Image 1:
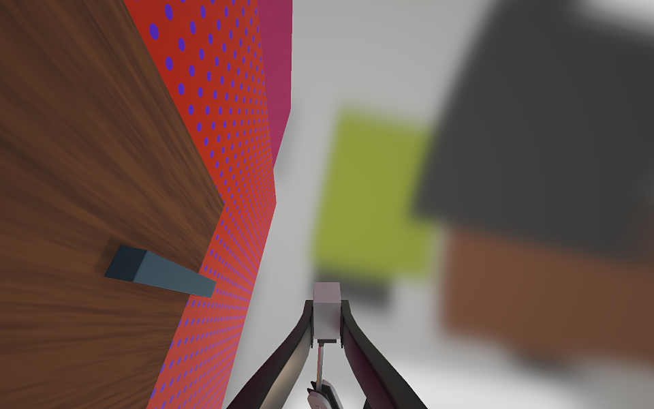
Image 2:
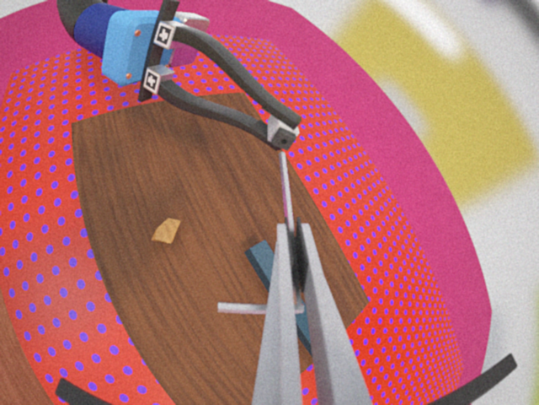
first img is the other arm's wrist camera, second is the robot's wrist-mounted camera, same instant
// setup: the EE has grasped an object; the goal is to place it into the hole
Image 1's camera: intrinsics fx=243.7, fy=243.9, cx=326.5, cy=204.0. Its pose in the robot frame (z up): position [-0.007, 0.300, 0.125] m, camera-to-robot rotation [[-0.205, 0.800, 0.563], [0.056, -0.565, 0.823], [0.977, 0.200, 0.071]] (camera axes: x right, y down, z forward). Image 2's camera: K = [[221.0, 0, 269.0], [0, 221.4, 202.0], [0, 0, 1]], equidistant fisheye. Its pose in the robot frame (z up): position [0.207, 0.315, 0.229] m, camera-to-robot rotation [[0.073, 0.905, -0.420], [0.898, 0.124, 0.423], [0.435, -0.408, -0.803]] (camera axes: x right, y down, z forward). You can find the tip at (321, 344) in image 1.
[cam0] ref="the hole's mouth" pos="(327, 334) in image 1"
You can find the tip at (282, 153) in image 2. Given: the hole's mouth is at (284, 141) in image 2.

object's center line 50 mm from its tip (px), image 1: (318, 390)
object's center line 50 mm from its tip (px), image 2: (290, 236)
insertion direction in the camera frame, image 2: [-0.01, -0.76, 0.65]
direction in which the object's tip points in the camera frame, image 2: [-0.04, -0.81, 0.59]
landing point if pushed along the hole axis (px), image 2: (281, 145)
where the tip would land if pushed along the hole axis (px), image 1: (321, 334)

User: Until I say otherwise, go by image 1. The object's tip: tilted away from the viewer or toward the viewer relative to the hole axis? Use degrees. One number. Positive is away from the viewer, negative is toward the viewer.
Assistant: -3

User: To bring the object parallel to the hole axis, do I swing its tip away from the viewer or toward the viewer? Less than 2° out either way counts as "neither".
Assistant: away

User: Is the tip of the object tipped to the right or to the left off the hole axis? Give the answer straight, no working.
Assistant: right

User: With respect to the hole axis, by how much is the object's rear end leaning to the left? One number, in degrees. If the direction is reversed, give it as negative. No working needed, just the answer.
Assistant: 3

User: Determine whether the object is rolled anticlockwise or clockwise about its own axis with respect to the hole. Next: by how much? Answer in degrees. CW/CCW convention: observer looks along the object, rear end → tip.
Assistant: Hard to tell from this view: somewhere between 6° anticlockwise and 44° anticlockwise. I'd look again from closer, or from another side.

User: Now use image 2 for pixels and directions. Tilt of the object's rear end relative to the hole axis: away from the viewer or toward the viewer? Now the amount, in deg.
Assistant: away, 4°

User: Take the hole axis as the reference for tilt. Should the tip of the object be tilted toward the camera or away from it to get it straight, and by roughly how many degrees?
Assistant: Away from the camera, 4°
